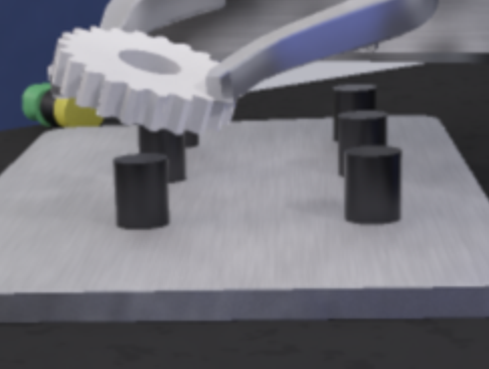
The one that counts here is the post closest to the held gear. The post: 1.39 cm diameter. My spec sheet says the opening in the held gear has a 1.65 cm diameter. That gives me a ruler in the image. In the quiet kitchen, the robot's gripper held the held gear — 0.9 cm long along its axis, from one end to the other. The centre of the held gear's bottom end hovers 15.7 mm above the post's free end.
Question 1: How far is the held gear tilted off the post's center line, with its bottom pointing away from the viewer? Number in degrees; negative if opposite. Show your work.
If it were straight, the held gear would be seen about 82° from end-on
It's seen about 71° from end-on
Its tail end leans 82 - 71 = 11° toward the viewer, so its bottom points away from the viewer
=> 11
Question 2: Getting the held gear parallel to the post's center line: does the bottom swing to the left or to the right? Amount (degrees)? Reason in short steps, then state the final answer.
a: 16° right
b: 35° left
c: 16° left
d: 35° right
Bottom at [141, 95]
10 mm back along its center line: [150, 57]
If it were straight, that would be at [139, 55]
The difference has a component of 11.4 px to the right
At about 4.03 px/mm, that's 11.4 / 4.03 = 2.8 mm
Its tail end leans asin(2.8 / 10) = 16° that way, so its bottom points to the left
=> a
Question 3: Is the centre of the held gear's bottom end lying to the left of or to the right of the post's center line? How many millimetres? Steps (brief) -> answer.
Bottom at [141, 95], post at [140, 158]
Gap along the axis ≈ 15.7 mm
Pushed straight on, it lands at [143, 157]
Its miss has a component of 3.8 px to the right
Scale that way ≈ 3.94 px/mm
Offset = 3.8 / 3.94 = 1.0 mm
=> right, 1.0 mm
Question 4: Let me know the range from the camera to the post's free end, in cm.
35.7 cm
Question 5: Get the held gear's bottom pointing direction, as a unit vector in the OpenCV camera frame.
[-0.21, 0.86, 0.46]
